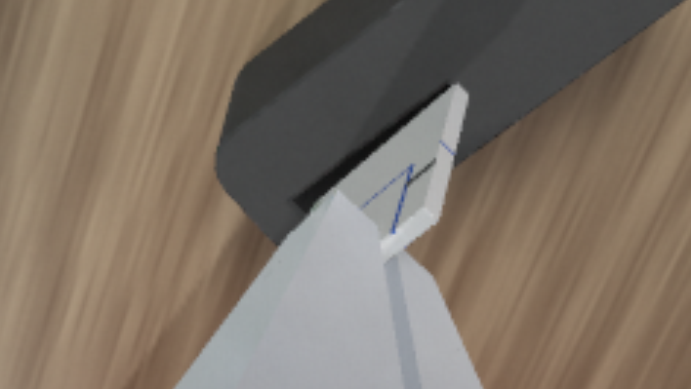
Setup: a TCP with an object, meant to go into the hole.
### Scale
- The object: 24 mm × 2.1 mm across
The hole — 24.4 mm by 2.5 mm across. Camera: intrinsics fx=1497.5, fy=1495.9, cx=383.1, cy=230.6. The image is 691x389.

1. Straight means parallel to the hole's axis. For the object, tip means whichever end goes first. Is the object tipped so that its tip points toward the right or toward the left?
Its tip points toward the right.
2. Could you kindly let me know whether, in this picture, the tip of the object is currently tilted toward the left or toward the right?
The tip is tilted toward the right.
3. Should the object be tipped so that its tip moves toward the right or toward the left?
Its tip should move toward the left.
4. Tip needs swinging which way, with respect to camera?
Away from the camera.
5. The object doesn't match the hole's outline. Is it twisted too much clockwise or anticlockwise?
anticlockwise
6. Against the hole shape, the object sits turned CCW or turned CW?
CCW
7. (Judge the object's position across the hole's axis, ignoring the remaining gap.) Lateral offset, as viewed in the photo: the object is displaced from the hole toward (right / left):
Right
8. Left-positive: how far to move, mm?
2 mm
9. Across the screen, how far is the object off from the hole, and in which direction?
2 mm to the right
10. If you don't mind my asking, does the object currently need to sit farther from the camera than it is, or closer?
farther
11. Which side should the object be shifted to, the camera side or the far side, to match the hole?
The far side, 2 mm.
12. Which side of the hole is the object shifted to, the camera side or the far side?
The camera side, 2 mm.
